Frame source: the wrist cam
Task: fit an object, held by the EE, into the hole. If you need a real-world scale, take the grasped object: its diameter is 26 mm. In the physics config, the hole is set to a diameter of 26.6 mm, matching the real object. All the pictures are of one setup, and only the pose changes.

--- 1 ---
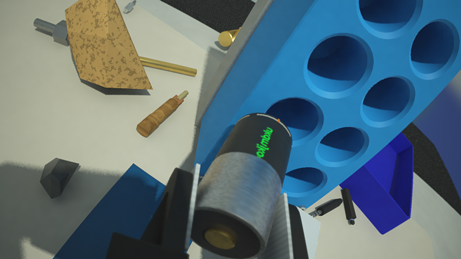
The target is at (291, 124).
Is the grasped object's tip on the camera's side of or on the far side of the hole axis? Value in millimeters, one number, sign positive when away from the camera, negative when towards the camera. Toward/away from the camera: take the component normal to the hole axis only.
-4
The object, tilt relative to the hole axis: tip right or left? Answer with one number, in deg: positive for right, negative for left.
+14
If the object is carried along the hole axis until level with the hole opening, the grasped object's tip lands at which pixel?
(260, 122)

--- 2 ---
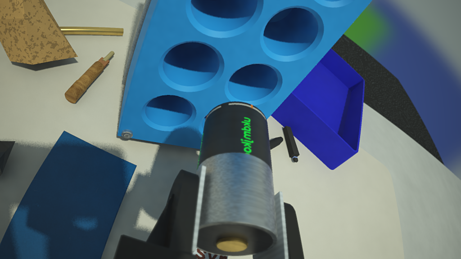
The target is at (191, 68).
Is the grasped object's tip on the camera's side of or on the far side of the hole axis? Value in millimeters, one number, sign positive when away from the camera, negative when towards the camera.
+9
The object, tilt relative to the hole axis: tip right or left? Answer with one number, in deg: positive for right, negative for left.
+10
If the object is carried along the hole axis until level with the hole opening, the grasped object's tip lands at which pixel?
(226, 78)

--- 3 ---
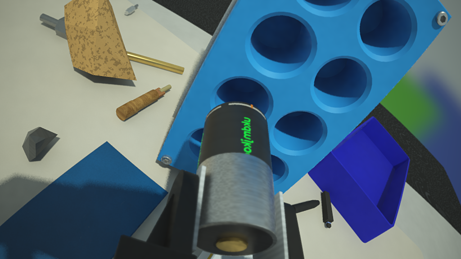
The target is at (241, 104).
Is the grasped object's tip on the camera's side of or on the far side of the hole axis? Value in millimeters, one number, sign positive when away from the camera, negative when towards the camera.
-2
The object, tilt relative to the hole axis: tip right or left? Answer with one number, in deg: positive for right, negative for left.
-4
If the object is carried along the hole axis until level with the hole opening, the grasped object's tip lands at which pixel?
(239, 100)

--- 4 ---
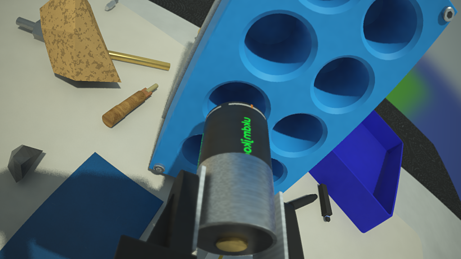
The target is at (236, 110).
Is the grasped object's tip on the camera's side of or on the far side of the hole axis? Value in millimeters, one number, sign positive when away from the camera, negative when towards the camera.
0
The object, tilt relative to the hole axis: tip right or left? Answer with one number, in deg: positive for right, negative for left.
0
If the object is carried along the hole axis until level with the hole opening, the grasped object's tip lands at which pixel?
(236, 110)

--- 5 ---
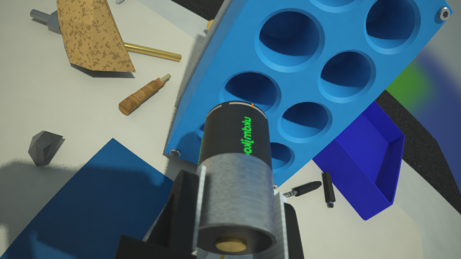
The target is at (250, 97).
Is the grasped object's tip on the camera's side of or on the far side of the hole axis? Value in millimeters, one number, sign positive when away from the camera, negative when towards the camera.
-3
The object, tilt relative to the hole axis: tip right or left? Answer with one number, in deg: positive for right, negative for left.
0
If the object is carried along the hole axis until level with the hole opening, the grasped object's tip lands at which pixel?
(238, 92)

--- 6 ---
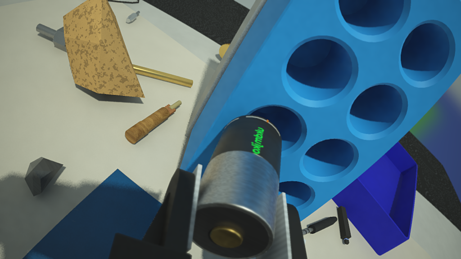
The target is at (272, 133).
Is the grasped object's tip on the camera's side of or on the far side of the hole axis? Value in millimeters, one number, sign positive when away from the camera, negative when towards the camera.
+1
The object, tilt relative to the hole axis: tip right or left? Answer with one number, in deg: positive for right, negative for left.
+6
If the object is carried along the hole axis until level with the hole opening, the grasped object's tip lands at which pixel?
(251, 135)

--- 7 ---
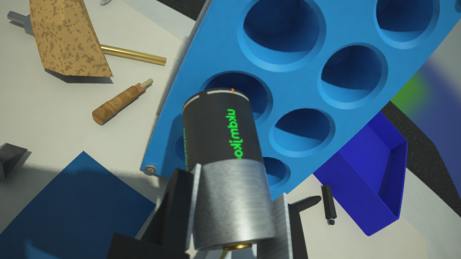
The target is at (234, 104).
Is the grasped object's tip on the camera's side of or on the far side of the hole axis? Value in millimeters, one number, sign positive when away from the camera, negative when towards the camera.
-1
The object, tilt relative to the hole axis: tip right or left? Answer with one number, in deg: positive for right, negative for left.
-12
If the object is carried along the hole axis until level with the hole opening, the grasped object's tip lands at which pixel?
(217, 100)

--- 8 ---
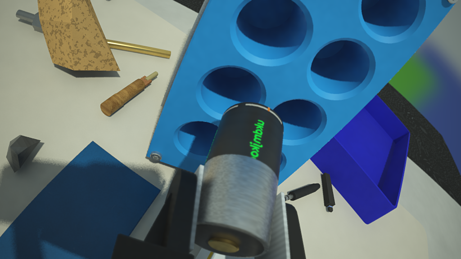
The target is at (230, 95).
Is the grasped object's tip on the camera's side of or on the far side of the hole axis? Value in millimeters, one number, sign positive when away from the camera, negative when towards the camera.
+6
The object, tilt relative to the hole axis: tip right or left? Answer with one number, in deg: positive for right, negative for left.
+9
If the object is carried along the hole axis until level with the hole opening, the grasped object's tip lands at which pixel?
(252, 107)
